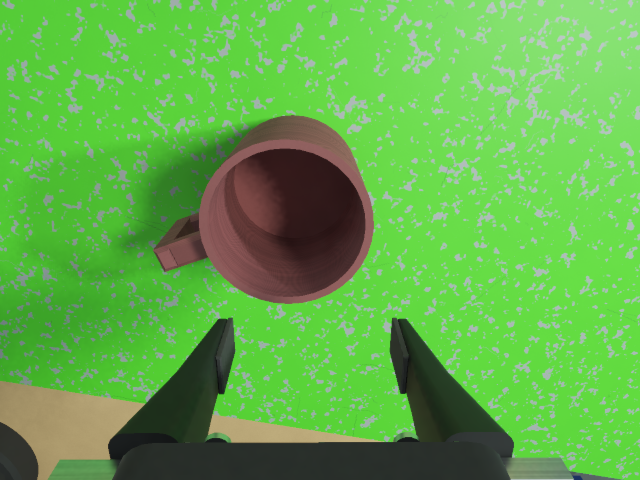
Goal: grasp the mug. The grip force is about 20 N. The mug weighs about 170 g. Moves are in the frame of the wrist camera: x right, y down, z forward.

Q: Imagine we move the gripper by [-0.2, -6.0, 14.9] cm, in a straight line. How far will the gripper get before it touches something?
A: About 6.2 cm
